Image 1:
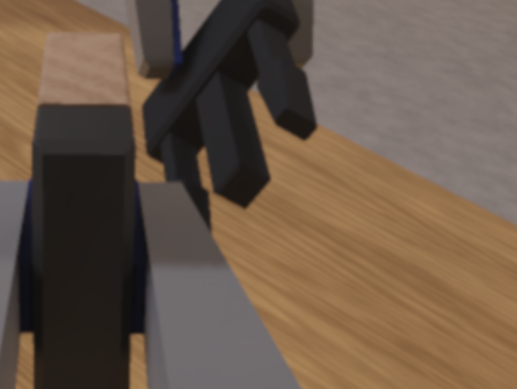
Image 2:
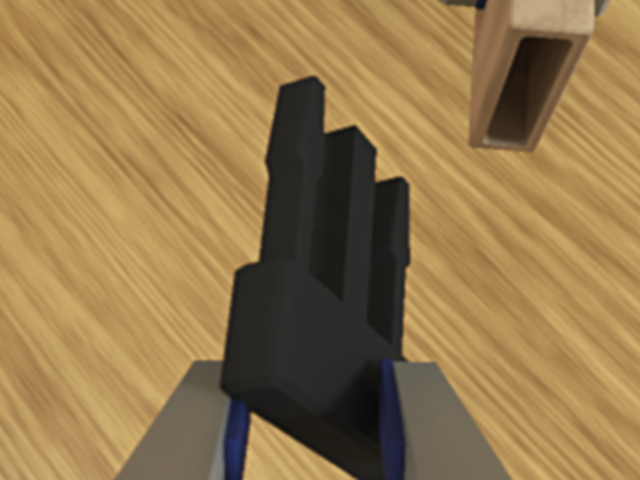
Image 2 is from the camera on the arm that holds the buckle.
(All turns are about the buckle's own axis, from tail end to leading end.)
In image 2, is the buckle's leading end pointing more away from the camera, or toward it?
Away
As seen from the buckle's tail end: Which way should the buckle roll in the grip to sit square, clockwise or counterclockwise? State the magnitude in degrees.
30° clockwise
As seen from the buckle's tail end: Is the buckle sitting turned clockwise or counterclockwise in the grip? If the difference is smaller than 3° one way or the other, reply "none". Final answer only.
Counterclockwise
